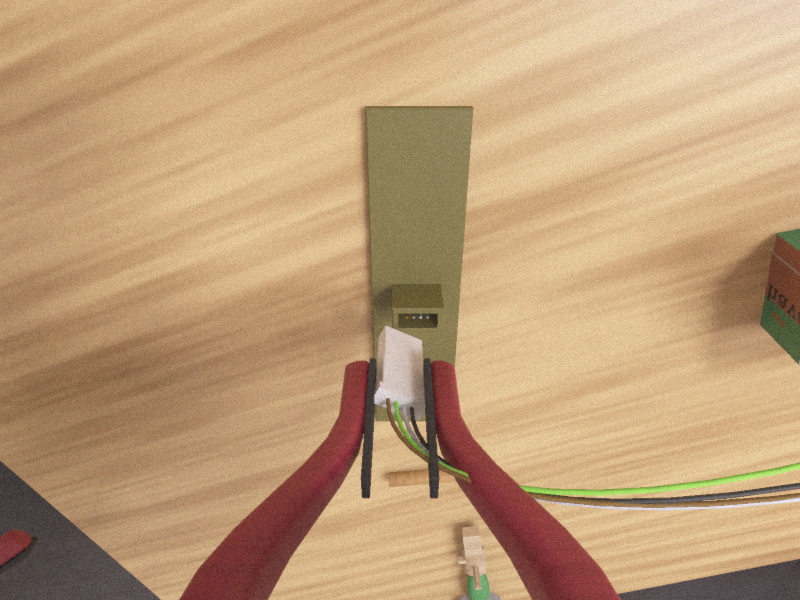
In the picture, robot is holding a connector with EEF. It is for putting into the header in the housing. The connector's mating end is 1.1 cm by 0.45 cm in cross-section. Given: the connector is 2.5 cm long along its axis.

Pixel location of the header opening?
[417, 320]
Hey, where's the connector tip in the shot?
[400, 338]
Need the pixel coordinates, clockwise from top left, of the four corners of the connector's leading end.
[385, 324], [422, 340], [414, 352], [378, 337]
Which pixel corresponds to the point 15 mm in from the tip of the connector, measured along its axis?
[400, 374]
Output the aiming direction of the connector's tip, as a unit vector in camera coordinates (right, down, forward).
[0.01, -0.52, 0.85]
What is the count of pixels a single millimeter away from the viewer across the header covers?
2.9
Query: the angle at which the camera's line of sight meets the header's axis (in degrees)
35.0
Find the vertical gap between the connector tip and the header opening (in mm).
9.6
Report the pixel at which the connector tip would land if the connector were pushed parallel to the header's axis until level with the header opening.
[400, 318]
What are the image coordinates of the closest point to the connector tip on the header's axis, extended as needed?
[418, 341]
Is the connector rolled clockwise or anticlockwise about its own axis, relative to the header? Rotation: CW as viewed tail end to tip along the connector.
clockwise
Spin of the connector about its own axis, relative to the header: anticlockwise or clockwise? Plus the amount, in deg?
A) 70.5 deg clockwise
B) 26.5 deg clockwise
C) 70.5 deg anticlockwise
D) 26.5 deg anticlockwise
B
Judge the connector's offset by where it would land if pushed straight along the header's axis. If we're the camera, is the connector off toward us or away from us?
toward us
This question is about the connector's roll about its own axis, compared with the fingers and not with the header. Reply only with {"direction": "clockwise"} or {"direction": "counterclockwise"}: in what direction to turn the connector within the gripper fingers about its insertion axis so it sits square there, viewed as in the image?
{"direction": "counterclockwise"}
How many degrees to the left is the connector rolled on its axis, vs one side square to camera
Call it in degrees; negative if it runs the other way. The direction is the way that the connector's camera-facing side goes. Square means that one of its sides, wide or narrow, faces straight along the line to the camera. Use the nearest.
-26.1
